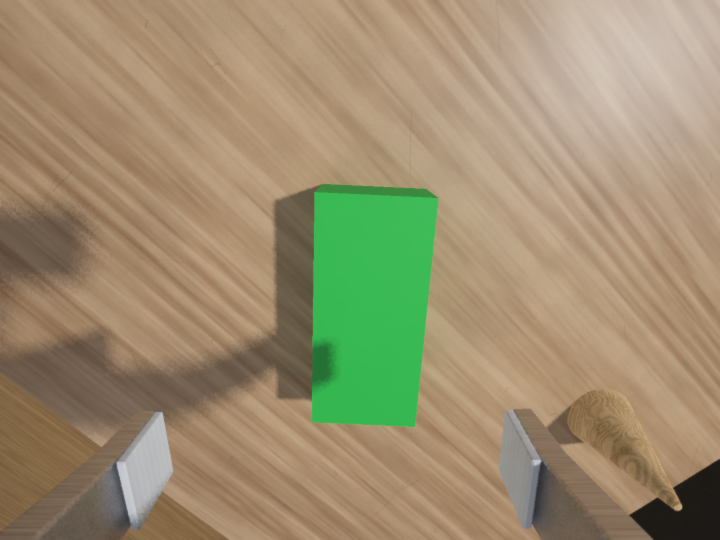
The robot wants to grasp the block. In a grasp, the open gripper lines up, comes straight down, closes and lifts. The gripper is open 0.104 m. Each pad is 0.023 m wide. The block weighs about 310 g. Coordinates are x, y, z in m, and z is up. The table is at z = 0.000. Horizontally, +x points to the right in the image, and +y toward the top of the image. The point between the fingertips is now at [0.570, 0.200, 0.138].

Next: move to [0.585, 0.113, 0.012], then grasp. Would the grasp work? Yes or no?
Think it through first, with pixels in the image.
Open fingertips: [294, 418] and [449, 417]
Their height above the table: 0.012 m
Way in: clear.
Between the pads: nothing. They close 0.005 m to the side of it.
Answer: No
